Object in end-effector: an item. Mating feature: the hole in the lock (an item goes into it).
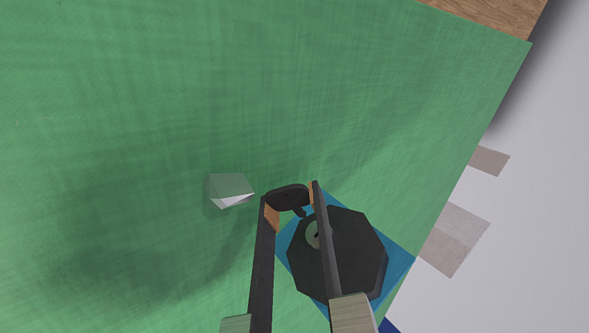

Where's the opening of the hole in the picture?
(318, 233)
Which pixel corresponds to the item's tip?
(304, 216)
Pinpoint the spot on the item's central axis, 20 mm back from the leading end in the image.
(295, 205)
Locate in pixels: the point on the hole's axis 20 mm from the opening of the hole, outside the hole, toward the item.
(308, 222)
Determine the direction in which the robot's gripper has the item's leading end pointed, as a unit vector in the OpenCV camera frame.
[0.33, 0.51, 0.80]
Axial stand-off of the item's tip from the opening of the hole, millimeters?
13 mm
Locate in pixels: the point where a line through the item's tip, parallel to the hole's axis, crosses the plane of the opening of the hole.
(311, 222)
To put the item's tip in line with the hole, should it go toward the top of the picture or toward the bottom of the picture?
down
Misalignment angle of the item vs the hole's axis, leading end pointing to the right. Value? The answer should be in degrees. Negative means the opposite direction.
-4.1
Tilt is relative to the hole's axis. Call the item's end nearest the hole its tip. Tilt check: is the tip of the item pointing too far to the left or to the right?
left
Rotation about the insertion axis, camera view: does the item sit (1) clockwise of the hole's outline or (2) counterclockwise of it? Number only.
1
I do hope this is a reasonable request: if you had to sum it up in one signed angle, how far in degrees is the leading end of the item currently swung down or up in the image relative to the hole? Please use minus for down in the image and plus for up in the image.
+3.5°
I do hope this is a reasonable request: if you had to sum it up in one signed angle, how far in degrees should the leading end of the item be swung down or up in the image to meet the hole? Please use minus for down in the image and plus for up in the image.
-3.5°
